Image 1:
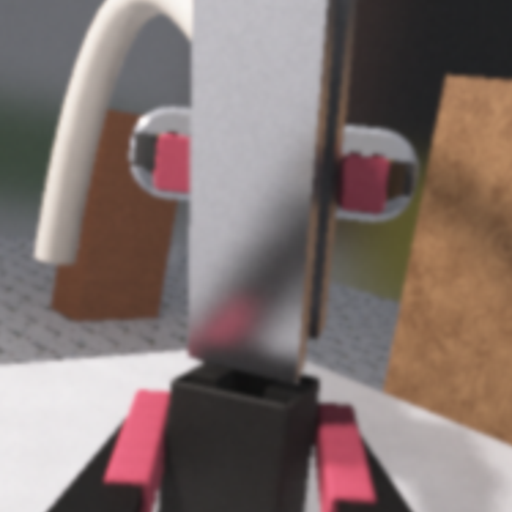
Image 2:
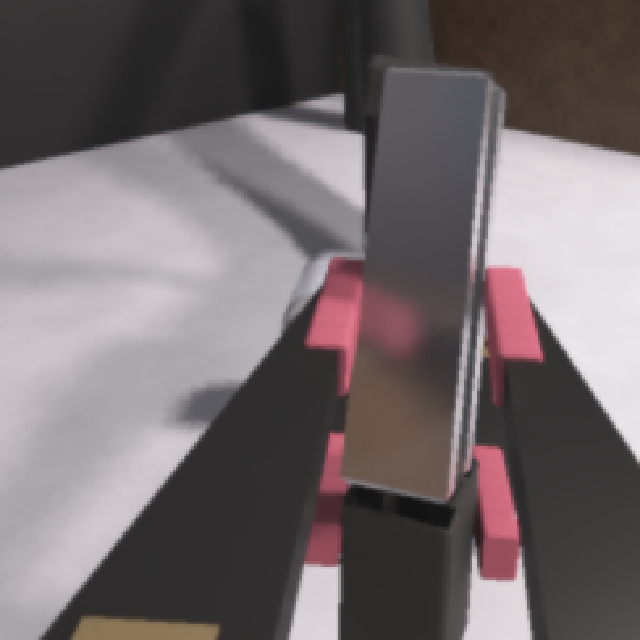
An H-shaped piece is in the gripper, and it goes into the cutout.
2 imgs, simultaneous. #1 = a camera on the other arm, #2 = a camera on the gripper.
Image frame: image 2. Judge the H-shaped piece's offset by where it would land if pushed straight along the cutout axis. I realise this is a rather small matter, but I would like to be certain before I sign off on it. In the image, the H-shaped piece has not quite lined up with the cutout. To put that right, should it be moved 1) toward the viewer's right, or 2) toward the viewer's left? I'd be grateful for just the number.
1
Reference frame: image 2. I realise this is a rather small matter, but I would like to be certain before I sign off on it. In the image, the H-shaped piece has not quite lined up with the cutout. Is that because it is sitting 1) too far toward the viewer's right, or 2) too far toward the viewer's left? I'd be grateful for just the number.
2
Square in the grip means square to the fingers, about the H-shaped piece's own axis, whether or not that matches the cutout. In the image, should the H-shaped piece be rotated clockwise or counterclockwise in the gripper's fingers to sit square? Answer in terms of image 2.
counterclockwise
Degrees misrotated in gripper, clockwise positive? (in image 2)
+15°
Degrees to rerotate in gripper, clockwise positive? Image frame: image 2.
-15°
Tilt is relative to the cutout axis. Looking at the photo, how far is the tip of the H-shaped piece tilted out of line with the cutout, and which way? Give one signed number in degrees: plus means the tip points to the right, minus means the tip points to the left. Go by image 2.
-3°
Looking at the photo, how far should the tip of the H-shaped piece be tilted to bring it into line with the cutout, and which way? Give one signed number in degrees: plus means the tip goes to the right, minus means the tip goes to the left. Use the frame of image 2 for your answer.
3°
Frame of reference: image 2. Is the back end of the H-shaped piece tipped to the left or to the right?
right
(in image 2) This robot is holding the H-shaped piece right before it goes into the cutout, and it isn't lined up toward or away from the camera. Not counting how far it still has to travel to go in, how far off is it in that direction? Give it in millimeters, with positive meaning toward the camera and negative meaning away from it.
+7 mm
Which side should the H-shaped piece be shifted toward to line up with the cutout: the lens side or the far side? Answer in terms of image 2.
the far side
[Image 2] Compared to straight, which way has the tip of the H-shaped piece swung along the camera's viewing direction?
Toward the camera
